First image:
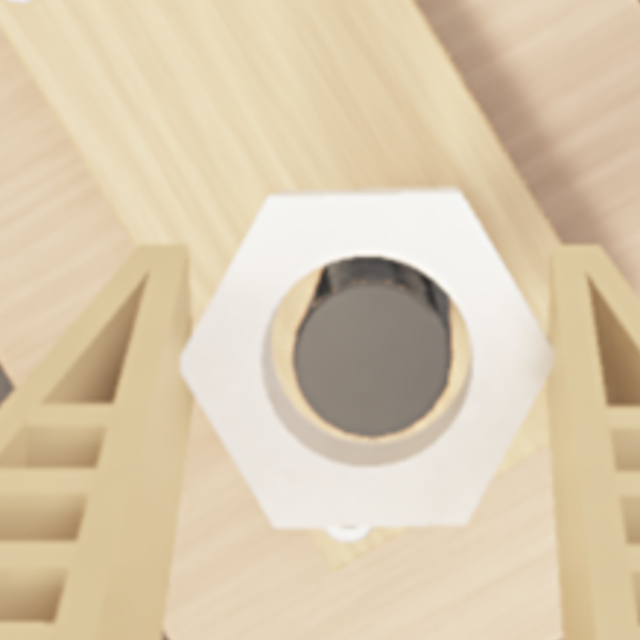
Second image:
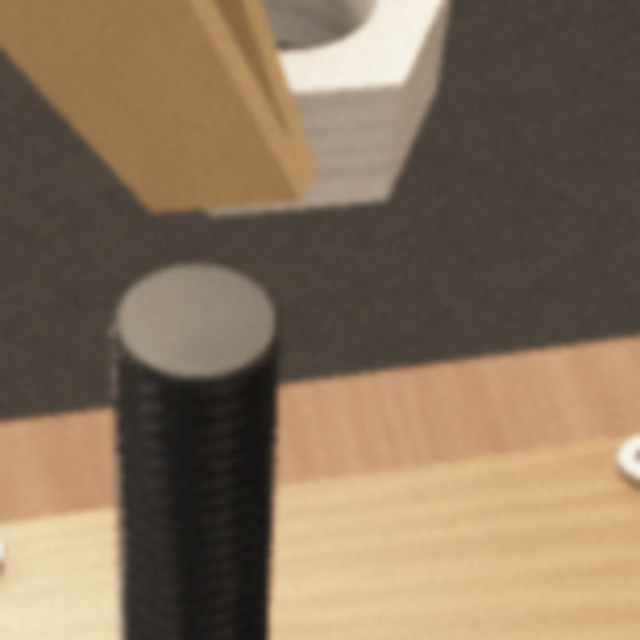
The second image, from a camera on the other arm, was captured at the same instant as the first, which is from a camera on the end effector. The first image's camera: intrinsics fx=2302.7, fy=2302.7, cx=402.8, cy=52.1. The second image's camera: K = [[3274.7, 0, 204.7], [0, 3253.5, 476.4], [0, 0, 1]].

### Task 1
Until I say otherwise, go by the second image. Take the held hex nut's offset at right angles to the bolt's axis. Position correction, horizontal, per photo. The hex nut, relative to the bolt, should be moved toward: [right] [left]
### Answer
Left

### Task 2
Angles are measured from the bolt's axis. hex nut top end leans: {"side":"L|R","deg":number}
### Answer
{"side":"R","deg":3}

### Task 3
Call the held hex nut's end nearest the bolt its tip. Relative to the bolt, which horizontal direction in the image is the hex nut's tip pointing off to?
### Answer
Left

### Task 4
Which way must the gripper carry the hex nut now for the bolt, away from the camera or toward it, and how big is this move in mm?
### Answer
Away from the camera, 3.0 mm.

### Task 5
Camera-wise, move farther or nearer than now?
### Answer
Farther

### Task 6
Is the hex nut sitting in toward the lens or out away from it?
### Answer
in
